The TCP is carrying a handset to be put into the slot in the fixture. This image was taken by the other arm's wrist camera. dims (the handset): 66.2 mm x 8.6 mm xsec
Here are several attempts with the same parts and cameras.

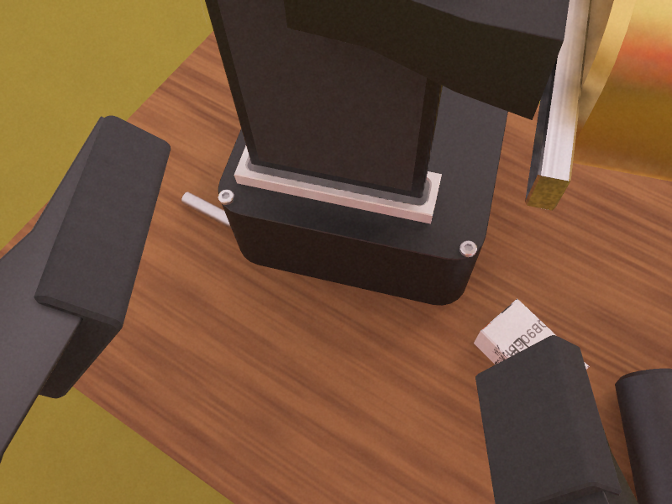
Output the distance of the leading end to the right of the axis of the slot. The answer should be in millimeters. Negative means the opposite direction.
0.0
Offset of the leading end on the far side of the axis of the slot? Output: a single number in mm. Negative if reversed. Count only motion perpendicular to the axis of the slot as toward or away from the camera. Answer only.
0.0
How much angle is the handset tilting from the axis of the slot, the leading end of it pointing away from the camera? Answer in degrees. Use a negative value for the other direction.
0
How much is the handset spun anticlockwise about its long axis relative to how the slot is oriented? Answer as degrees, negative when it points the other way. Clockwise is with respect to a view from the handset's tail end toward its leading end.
0
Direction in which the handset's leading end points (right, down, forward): [0.03, 0.44, 0.90]

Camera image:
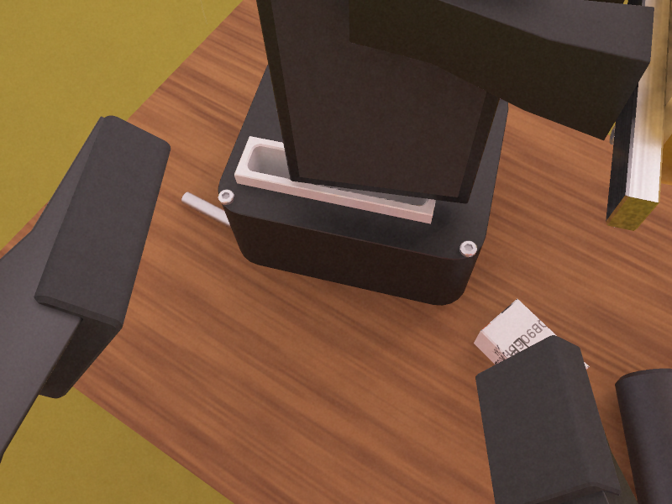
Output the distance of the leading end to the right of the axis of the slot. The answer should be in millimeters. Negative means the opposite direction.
+15.6
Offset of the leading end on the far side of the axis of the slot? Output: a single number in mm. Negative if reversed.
-5.3
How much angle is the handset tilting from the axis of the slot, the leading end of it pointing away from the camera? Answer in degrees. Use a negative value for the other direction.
0
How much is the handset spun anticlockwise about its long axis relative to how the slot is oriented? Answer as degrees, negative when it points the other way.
+5
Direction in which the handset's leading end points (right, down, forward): [0.03, 0.44, 0.90]

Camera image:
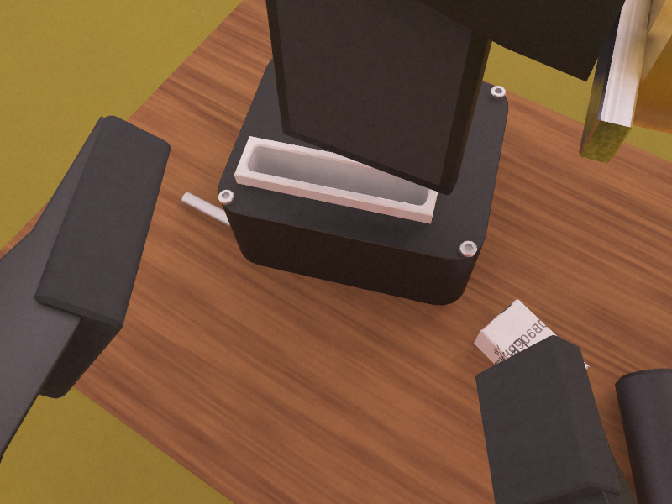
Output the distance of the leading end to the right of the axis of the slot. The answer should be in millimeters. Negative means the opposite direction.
+11.2
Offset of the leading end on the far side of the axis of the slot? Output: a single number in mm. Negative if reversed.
-0.4
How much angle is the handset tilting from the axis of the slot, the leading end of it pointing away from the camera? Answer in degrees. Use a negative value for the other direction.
-6
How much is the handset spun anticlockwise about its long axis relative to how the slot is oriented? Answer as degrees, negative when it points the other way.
-12
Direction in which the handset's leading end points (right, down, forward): [0.01, 0.52, 0.85]

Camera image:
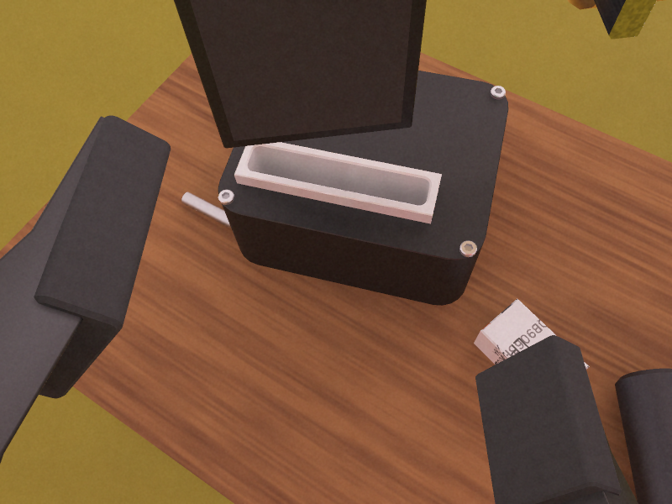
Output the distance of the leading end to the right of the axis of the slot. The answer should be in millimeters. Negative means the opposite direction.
-5.9
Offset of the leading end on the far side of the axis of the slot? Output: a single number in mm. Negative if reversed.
+6.2
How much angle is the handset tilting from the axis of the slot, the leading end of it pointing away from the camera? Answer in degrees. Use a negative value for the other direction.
0
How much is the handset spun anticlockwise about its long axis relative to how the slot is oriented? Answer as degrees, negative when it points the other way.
+21
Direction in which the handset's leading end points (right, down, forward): [0.03, 0.44, 0.90]

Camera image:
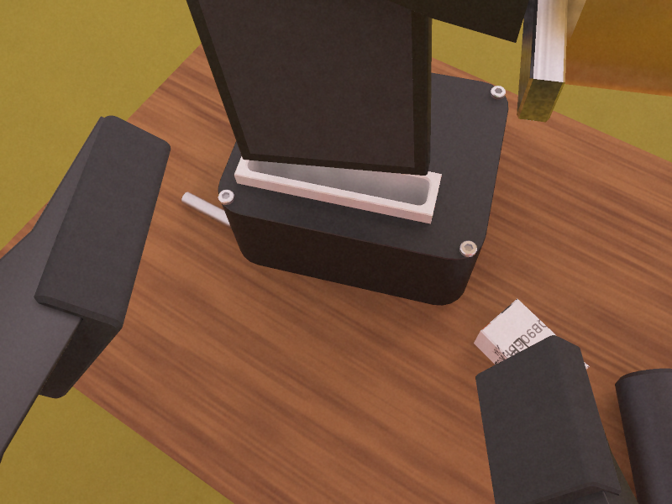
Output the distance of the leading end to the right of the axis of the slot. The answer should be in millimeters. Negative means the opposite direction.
-0.7
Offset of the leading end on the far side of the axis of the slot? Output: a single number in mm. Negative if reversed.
-5.2
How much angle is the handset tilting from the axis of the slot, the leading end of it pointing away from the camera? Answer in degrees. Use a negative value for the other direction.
-9
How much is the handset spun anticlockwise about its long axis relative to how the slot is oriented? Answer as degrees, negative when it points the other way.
+3
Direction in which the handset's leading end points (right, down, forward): [0.11, 0.56, 0.82]

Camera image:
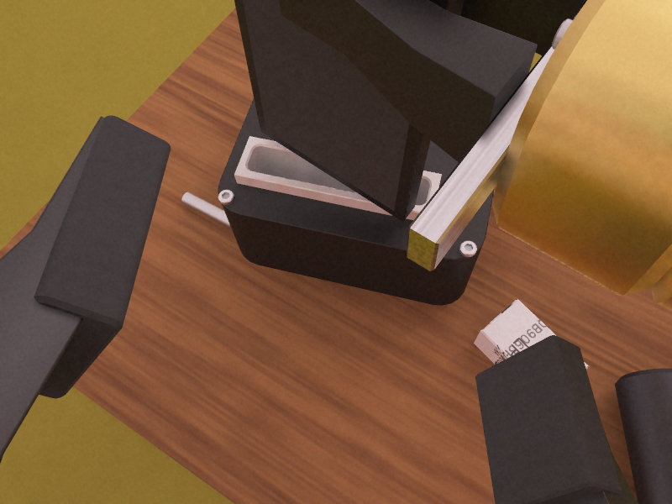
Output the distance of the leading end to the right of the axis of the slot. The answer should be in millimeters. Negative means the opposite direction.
-0.6
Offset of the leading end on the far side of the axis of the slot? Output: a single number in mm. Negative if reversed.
+0.4
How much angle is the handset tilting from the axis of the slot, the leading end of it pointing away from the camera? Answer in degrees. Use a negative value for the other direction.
+2
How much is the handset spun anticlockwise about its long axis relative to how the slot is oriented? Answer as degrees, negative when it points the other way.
-22
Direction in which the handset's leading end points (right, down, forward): [0.00, 0.40, 0.92]

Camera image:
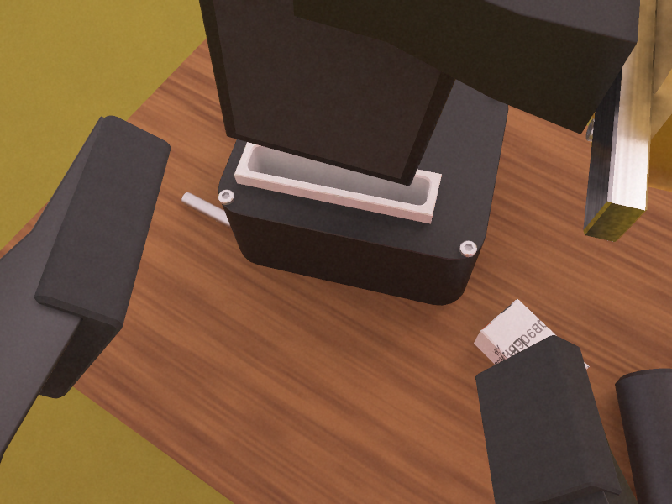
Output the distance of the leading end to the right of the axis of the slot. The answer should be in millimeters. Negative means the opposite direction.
-5.3
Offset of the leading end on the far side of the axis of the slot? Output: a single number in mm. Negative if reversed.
-2.7
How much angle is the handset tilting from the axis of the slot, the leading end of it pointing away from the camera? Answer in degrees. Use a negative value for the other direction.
+8
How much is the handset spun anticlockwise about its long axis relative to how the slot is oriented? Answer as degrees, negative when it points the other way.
0
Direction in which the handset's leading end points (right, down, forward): [-0.08, 0.32, 0.94]

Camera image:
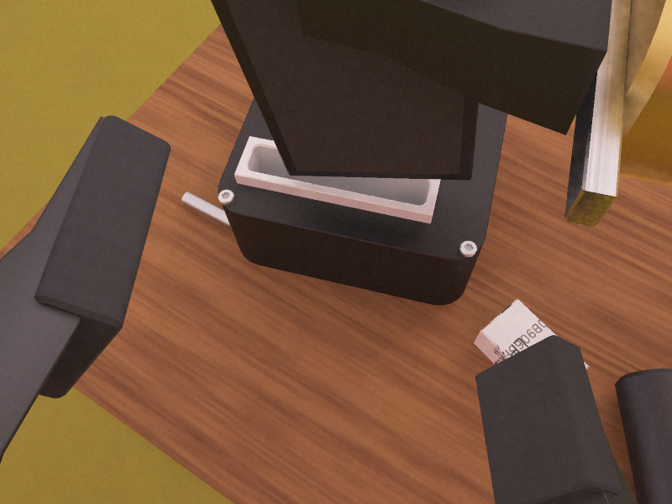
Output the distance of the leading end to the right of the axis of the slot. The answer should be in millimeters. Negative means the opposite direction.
+15.3
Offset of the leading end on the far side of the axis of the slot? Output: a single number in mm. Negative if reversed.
-3.5
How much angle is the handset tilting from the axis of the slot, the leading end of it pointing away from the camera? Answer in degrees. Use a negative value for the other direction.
+3
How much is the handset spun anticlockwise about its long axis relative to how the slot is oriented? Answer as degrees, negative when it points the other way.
+8
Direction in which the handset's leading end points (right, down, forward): [0.15, 0.38, 0.91]
